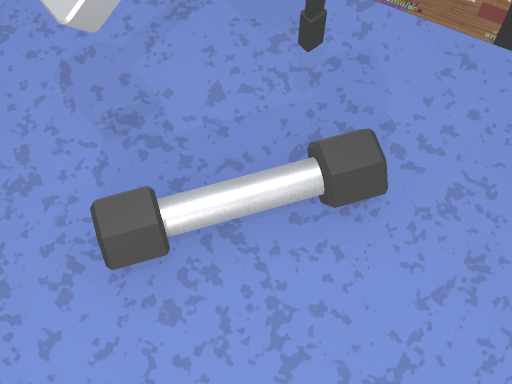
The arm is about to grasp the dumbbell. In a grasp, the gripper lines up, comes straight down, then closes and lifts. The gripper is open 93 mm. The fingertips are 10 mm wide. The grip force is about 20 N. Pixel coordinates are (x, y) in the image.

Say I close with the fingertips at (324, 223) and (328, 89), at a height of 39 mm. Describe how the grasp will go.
It slips out of the fingers as they lift.
